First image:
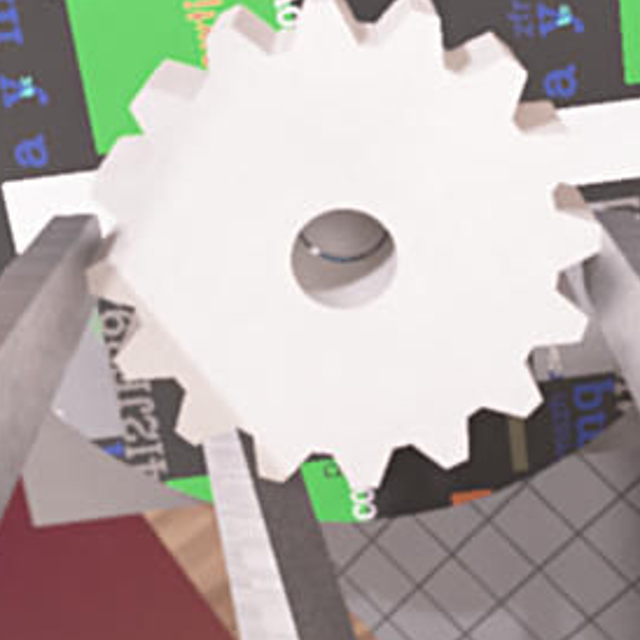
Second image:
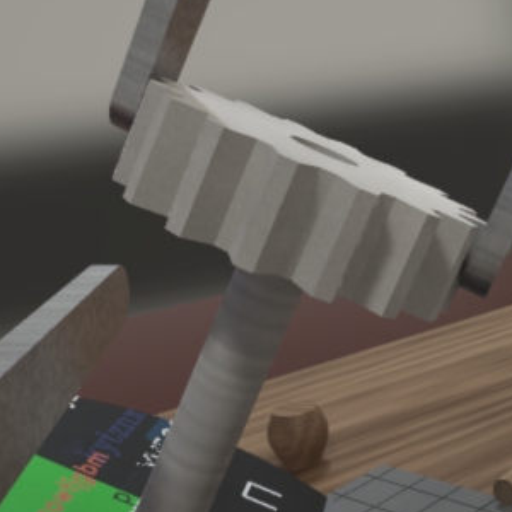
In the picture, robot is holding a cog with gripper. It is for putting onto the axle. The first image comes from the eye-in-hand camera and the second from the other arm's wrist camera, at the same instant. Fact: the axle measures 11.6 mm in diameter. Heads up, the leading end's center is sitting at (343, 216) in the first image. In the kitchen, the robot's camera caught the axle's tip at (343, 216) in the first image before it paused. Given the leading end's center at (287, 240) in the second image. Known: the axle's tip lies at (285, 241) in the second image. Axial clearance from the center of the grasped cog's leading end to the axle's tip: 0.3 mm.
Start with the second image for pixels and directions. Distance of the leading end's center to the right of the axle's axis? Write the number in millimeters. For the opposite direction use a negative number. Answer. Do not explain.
0.1
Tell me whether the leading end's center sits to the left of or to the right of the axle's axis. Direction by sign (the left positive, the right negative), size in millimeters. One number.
-0.1
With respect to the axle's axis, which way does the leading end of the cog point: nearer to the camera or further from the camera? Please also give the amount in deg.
0°
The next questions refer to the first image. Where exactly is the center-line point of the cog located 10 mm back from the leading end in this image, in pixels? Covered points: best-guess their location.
(344, 242)
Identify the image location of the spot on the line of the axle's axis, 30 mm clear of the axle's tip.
(344, 308)
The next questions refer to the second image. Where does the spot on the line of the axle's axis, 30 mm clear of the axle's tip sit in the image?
(358, 69)
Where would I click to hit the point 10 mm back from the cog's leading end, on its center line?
(310, 184)
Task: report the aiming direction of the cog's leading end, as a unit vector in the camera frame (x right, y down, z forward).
[-0.41, 0.90, 0.16]
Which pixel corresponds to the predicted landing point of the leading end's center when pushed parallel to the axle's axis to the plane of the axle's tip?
(286, 241)
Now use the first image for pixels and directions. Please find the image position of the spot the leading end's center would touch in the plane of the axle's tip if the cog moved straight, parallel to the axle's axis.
(343, 215)
